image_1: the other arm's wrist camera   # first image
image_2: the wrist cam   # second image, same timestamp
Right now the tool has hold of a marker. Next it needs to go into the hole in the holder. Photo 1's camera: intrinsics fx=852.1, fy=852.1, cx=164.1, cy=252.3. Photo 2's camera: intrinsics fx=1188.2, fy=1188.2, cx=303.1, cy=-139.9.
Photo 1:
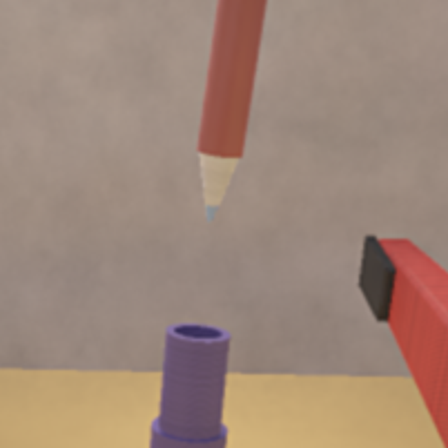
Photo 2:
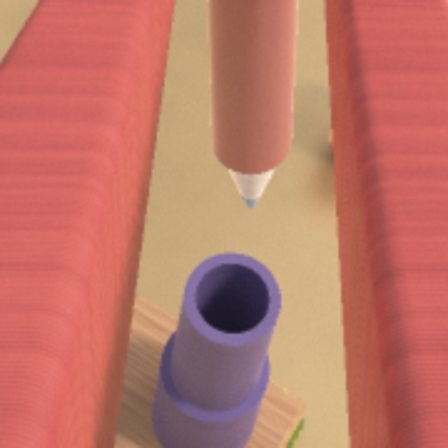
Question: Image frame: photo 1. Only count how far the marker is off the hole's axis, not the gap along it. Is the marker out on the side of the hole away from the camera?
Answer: No
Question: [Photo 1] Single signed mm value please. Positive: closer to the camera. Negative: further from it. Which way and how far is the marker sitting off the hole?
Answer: 0.8
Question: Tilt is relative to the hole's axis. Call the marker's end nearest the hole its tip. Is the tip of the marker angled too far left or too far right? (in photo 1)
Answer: Too far left
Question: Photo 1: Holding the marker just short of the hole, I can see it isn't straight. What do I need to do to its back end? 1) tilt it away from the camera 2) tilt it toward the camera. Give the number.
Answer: 1
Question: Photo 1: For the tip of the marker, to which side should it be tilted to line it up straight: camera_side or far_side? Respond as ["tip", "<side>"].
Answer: ["tip", "camera_side"]
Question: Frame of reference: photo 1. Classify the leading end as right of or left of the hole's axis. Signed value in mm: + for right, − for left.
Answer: 0.3
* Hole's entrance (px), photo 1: [198, 332]
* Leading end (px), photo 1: [209, 221]
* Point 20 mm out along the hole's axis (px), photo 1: [204, 264]
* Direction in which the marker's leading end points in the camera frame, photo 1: [-0.13, 0.95, 0.29]
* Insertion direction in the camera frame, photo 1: [-0.08, 0.98, 0.18]
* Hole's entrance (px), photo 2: [232, 297]
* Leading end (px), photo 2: [251, 205]
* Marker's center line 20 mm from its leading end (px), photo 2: [251, 138]
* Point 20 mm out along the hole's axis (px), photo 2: [246, 243]
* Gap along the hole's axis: 32.7 mm
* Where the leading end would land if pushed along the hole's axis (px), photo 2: [228, 297]
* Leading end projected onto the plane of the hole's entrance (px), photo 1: [199, 332]
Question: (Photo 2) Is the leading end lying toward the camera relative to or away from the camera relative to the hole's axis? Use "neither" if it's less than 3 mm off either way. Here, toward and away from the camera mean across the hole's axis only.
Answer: neither
